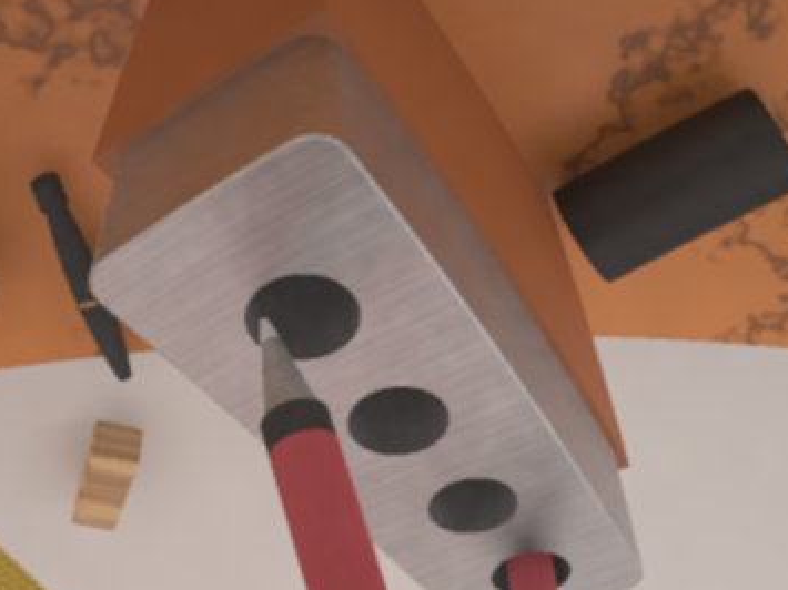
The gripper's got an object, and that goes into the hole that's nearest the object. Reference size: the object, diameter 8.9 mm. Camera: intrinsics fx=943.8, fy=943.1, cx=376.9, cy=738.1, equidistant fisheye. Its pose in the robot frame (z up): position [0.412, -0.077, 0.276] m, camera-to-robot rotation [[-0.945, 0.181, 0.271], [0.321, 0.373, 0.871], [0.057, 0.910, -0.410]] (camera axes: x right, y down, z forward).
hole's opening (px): [302, 318]
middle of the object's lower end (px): [264, 320]
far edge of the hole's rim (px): [301, 360]
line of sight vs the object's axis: 50°
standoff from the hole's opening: 1 mm
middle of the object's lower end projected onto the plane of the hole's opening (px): [264, 315]
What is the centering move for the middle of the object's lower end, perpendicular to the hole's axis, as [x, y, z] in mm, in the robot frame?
[-4.6, 2.5, 0.0]
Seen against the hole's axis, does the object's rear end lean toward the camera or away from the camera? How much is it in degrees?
9° away
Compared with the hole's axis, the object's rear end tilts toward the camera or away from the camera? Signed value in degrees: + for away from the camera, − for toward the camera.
9
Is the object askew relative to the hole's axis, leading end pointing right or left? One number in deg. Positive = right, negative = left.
-14
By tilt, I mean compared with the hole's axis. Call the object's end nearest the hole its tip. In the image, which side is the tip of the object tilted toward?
Left
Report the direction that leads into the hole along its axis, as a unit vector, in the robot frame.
[0.00, 0.00, -1.00]
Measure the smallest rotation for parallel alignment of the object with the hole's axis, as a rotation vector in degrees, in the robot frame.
[13, 9, 0]
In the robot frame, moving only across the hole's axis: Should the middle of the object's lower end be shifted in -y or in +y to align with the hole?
+y
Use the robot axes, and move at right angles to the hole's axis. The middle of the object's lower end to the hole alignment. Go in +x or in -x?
-x
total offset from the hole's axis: 5 mm
